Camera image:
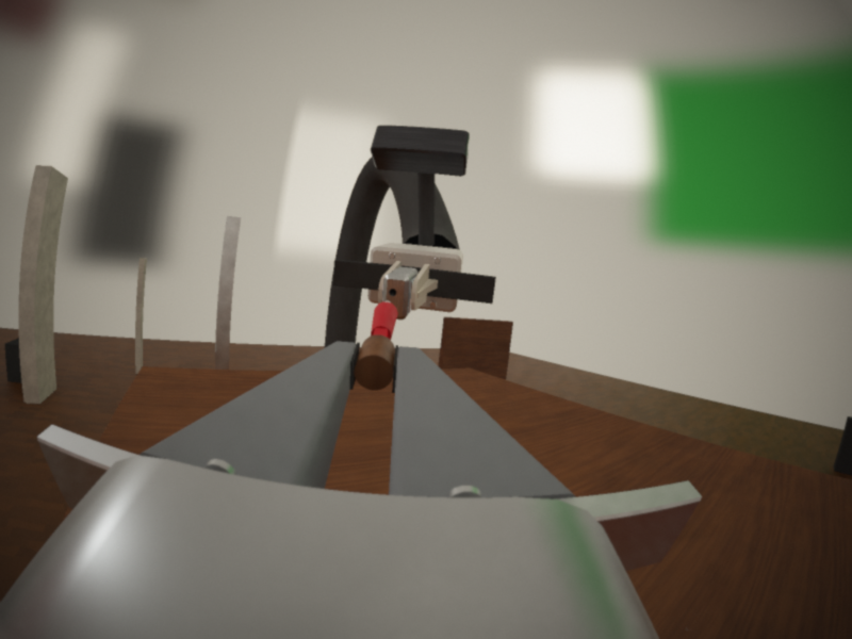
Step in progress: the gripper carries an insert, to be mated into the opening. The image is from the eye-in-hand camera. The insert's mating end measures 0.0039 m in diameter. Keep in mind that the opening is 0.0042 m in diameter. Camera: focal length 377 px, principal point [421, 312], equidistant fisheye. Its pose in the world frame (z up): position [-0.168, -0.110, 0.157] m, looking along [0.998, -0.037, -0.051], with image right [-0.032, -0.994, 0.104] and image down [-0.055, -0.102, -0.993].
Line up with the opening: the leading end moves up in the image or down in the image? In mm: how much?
0 mm
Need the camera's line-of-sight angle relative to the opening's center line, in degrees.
16 degrees
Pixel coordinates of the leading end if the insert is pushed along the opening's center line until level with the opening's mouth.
[398, 293]
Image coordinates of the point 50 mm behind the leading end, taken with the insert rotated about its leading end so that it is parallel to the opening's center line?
[357, 333]
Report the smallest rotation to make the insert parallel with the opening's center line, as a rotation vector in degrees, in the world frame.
[2, 2, -10]
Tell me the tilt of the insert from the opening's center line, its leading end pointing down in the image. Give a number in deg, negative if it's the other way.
-3
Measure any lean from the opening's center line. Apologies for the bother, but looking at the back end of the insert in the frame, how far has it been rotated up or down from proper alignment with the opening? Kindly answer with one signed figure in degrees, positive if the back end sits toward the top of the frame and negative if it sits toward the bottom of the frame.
-3°
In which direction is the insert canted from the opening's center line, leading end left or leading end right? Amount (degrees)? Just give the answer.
left, 10 degrees
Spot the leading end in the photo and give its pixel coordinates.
[387, 304]
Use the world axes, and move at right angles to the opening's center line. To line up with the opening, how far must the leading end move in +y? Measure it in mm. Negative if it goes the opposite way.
4
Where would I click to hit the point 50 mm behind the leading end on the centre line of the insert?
[380, 340]
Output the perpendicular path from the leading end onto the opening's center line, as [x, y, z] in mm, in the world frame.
[0.5, 3.6, 0.1]
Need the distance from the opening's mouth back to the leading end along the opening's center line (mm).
30 mm
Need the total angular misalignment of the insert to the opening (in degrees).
10 degrees
